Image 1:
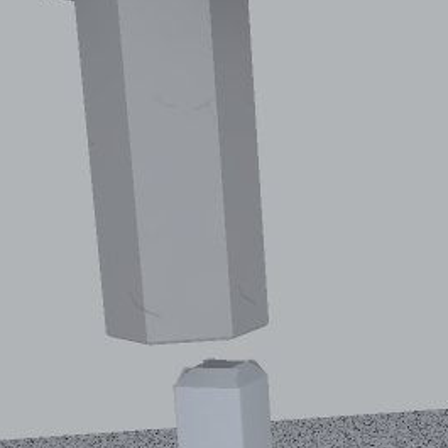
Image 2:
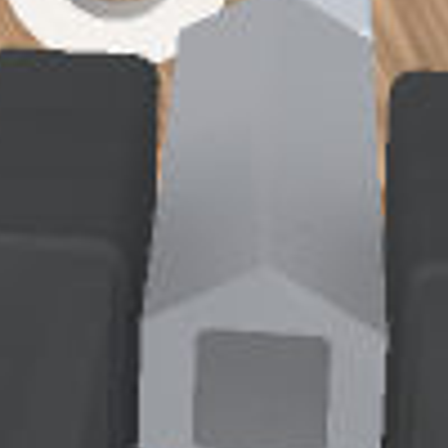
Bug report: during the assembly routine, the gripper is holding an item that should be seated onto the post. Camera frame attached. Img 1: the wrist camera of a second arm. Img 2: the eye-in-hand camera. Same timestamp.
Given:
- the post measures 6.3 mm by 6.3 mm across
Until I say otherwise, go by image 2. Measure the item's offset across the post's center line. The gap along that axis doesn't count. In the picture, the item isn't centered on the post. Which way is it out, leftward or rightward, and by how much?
Leftward, 3.1 mm
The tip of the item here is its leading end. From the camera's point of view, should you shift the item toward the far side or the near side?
The far side
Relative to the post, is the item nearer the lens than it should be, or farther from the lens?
Nearer
